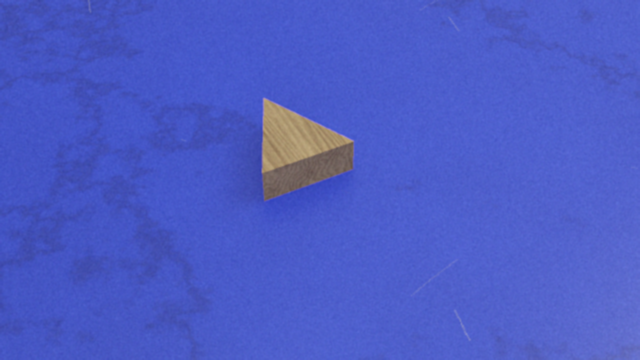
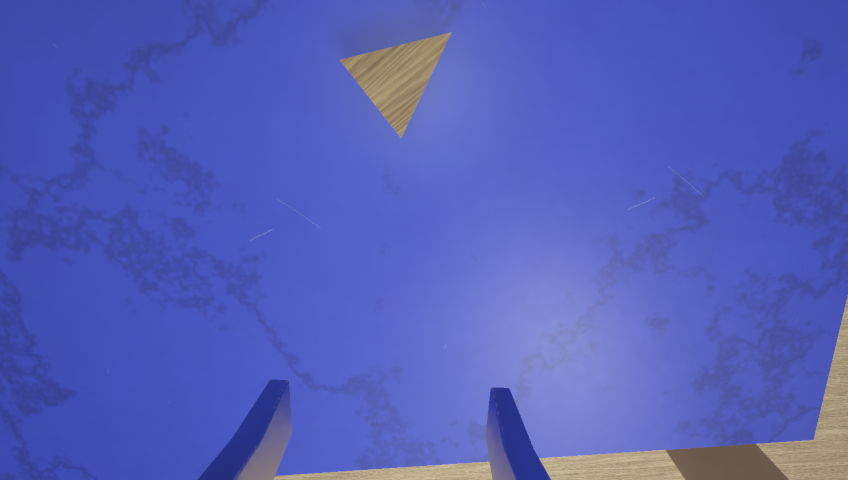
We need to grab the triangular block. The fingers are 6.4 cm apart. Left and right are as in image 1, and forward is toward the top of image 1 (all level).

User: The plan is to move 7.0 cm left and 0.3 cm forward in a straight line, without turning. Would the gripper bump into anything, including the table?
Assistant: No
